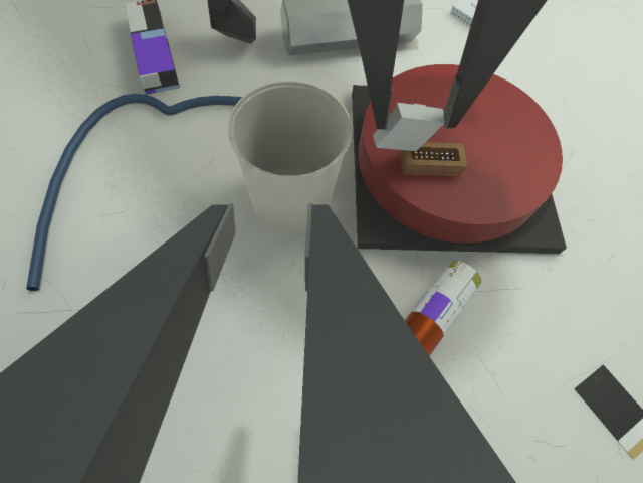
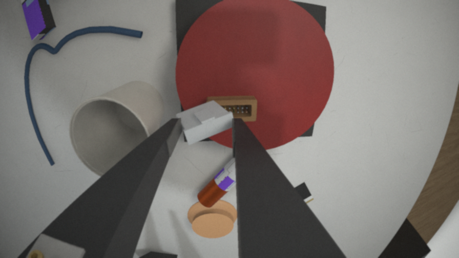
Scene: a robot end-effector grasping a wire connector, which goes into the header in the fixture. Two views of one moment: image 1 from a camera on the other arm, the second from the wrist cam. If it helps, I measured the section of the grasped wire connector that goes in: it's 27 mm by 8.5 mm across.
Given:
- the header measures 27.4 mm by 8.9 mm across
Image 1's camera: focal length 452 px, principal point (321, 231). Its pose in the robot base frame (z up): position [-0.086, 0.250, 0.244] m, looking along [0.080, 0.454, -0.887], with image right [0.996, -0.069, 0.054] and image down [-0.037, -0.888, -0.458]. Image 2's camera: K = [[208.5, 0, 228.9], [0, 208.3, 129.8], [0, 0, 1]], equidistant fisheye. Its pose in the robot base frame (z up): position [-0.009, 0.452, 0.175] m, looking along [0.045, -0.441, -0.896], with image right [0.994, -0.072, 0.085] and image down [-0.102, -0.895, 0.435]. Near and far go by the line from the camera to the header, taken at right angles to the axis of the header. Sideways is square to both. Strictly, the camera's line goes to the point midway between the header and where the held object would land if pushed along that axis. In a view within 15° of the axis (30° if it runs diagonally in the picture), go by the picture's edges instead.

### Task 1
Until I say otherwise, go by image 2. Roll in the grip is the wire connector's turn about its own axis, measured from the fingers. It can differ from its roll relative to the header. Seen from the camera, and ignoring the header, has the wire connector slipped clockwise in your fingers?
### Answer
No

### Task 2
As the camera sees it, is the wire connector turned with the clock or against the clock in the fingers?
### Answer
against

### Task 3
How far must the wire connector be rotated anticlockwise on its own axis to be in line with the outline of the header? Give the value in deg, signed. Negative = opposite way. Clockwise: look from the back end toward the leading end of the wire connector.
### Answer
-12

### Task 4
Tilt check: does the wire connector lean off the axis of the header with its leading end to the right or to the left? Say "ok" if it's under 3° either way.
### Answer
left

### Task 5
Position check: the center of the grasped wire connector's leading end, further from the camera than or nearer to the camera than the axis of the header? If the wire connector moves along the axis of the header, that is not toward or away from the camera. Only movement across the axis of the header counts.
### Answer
nearer

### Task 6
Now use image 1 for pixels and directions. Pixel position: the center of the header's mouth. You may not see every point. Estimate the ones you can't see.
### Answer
(435, 153)

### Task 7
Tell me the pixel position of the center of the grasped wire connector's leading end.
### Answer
(394, 143)

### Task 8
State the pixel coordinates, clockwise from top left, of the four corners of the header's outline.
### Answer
(410, 146), (458, 148), (460, 161), (411, 159)

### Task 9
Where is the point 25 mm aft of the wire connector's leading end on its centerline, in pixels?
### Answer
(420, 114)

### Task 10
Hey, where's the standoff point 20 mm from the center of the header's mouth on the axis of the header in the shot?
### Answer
(445, 130)

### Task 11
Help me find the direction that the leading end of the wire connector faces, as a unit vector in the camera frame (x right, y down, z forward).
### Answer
[-0.39, 0.41, 0.82]

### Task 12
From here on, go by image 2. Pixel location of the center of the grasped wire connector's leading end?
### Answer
(196, 112)

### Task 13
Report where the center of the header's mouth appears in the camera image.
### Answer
(232, 111)

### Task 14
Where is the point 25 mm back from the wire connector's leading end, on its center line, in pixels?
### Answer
(209, 127)

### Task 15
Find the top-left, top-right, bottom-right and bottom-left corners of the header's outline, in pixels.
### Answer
(211, 105), (251, 104), (251, 116), (212, 117)

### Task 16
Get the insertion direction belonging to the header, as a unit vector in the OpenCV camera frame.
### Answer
[-0.09, -0.44, 0.90]

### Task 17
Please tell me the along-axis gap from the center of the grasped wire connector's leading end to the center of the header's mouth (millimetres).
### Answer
5.5 mm

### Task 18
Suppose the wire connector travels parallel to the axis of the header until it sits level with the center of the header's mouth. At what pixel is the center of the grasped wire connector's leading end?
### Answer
(197, 109)

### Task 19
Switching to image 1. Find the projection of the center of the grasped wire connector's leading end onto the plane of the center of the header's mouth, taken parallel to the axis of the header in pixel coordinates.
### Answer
(392, 149)
